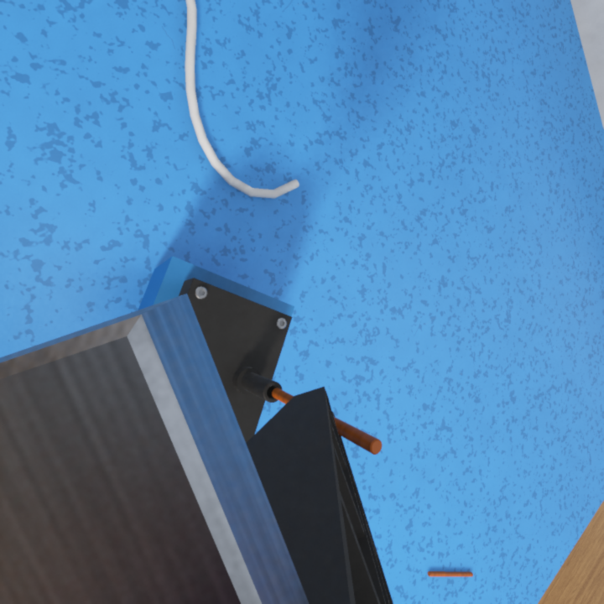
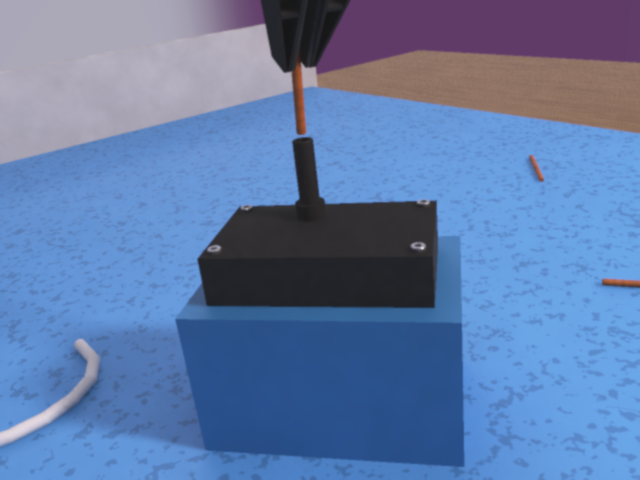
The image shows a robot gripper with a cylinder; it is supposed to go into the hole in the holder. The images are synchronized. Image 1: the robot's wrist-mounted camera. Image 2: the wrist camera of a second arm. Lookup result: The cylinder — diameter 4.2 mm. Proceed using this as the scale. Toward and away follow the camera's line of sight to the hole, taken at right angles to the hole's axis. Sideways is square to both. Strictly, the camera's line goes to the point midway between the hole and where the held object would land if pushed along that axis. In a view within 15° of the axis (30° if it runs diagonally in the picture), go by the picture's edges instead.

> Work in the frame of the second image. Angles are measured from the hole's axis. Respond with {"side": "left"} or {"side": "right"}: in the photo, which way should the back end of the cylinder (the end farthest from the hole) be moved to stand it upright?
{"side": "left"}
